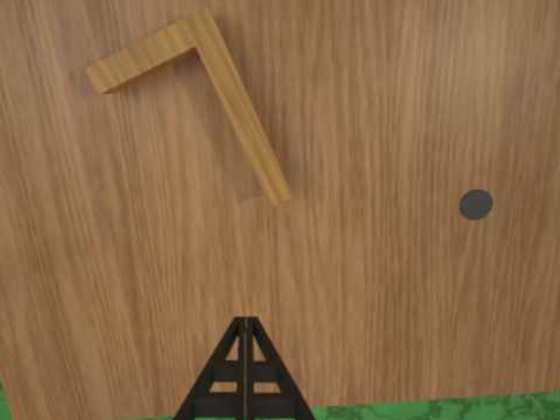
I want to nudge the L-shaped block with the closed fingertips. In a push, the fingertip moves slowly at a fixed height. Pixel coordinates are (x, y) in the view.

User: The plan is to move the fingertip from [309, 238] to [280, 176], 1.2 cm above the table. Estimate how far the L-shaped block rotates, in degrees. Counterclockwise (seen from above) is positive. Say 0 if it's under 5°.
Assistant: 0
